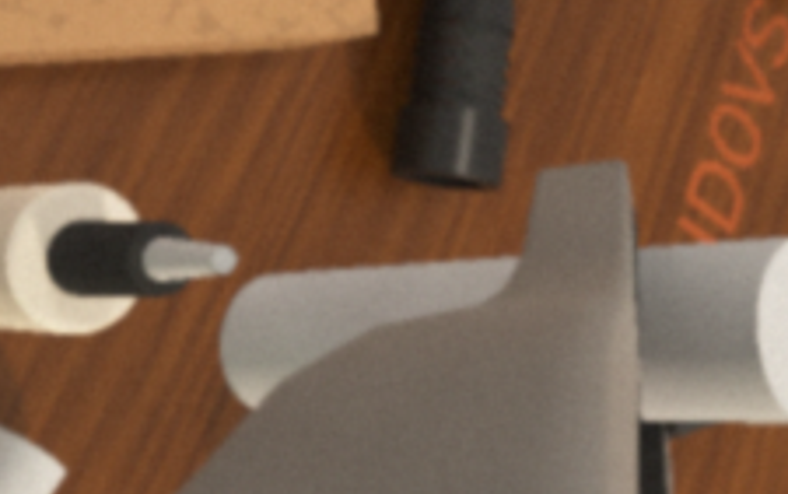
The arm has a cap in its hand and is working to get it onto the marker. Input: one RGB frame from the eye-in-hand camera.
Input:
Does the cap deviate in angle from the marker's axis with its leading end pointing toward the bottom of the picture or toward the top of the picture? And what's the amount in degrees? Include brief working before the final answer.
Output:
Leading end at [274, 343]
50 mm back along its center line: [758, 330]
If it were straight, that would be at [706, 379]
The difference has a component of 50.4 px toward the top of the picture
At about 15.71 px/mm, that's 50.4 / 15.71 = 3.2 mm
Its back end leans asin(3.2 / 50) = 4° that way, so its leading end points toward the bottom of the picture
=> 4° down
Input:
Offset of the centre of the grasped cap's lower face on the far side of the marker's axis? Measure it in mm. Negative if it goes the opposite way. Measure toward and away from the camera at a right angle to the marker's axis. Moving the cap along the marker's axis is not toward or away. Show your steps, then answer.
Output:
Leading end at [274, 343], marker at [224, 259]
Gap along the axis ≈ 5.4 mm
Pushed straight on, it lands at [241, 340]
Its miss has a component of 23.3 px to the far side
Scale that way ≈ 9.87 px/mm
Offset = 23.3 / 9.87 = 2.4 mm
=> 2.4
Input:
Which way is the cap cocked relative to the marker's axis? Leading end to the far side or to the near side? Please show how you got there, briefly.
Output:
Leading end at [274, 343]
50 mm back along its center line: [758, 330]
If it were straight, that would be at [706, 379]
The difference has a component of 55.5 px to the far side
At about 10.2 px/mm, that's 55.5 / 10.2 = 5.4 mm
Its back end leans asin(5.4 / 50) = 6° that way, so its leading end points to the near side
=> near side
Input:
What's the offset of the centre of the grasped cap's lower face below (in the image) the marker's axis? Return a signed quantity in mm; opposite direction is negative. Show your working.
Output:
Leading end at [274, 343], marker at [224, 259]
Gap along the axis ≈ 5.4 mm
Pushed straight on, it lands at [241, 340]
Its miss has a component of 80.2 px toward the bottom of the picture
Scale that way ≈ 11.37 px/mm
Offset = 80.2 / 11.37 = 7.1 mm
=> 7.1
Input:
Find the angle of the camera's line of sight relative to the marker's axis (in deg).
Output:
31
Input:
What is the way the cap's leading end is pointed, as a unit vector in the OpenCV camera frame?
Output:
[-0.76, 0.12, 0.64]
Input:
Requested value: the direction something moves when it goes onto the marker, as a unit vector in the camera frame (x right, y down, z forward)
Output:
[-0.69, 0.07, 0.73]
